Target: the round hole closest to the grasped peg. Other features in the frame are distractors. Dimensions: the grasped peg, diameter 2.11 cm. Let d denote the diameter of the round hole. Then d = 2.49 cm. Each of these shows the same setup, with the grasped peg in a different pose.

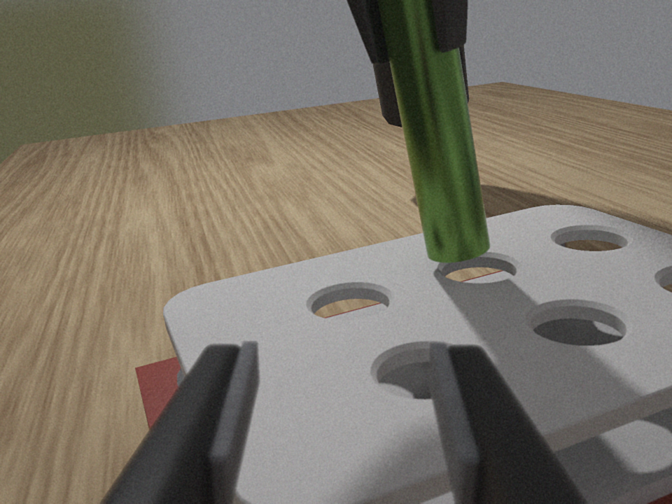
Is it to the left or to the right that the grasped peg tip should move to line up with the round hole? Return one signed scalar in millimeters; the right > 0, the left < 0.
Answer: 6.6

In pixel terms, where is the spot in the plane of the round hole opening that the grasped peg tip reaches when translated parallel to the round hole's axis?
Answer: (459, 268)

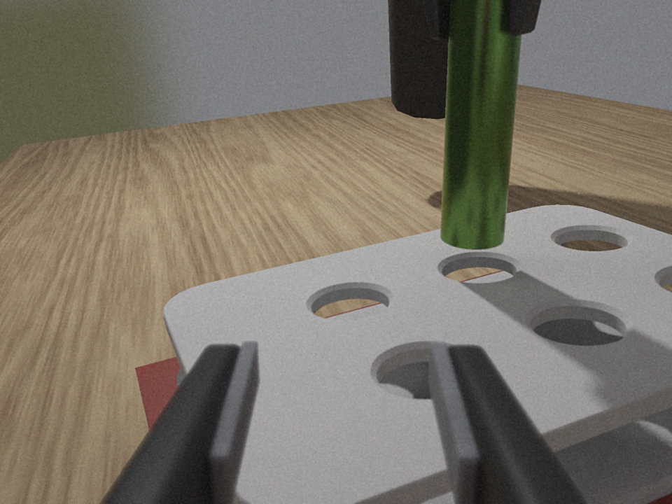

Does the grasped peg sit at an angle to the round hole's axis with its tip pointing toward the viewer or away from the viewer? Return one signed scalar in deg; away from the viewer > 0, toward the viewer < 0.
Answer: 2.3

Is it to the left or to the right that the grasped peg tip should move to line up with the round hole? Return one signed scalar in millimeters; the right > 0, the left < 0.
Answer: 2.1

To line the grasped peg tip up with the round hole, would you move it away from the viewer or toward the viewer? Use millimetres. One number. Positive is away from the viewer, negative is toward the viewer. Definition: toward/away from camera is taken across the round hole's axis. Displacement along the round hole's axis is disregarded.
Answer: -1.6

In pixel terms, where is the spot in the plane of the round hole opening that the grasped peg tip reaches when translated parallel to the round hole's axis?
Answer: (472, 264)

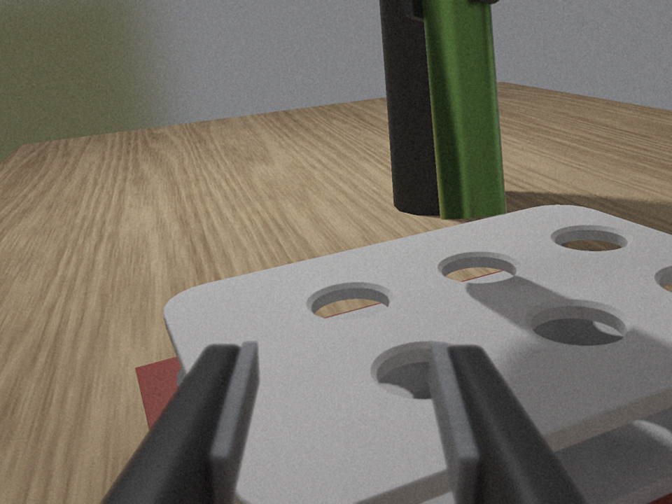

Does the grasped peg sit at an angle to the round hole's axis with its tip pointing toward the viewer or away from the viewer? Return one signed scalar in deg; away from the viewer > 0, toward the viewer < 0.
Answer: -15.7

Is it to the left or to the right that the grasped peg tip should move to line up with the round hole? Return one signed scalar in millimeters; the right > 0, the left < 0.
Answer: 1.5

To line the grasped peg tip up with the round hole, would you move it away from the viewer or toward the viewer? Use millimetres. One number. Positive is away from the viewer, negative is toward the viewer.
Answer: 3.2

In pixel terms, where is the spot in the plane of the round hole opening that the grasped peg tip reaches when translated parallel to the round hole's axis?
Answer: (474, 270)

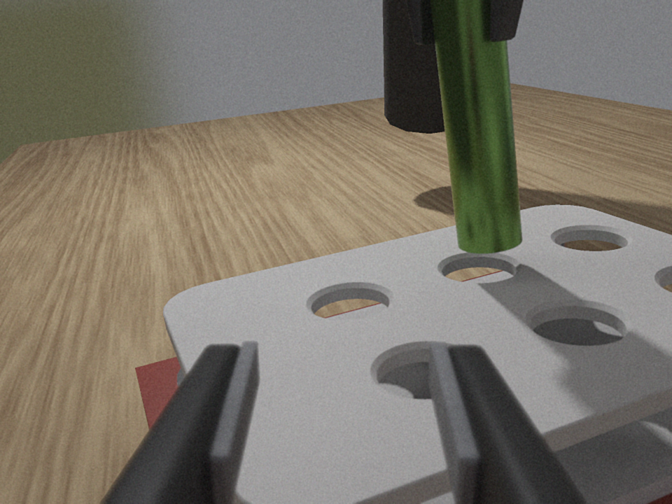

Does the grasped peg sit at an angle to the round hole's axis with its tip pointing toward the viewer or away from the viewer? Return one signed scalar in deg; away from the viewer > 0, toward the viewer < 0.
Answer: -0.4

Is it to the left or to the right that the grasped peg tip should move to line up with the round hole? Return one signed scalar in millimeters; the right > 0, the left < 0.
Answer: -3.7

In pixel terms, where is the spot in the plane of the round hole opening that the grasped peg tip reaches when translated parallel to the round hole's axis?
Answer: (490, 265)
